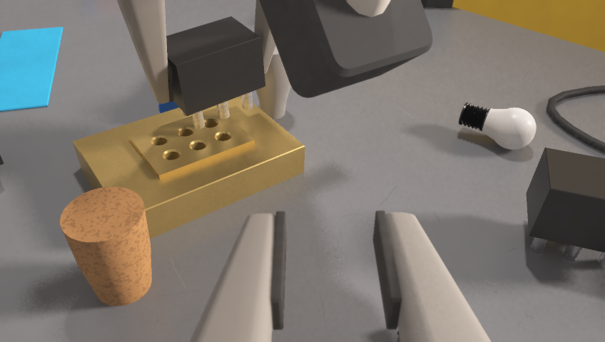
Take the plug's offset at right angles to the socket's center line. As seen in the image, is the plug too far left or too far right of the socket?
Too far right

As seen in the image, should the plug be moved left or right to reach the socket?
Left

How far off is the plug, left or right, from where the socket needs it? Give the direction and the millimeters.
12.5 mm right

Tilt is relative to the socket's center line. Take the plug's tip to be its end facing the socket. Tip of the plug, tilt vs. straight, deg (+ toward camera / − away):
-2°

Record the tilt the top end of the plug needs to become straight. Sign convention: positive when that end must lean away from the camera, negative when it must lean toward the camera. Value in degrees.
2°

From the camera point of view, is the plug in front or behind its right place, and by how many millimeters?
Behind, 13.1 mm

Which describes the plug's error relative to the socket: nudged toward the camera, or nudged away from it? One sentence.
It's nudged away from the camera.

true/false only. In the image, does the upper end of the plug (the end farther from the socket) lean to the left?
true

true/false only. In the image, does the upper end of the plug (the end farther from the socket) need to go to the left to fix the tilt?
false

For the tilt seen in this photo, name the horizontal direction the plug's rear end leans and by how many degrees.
Left, 4°
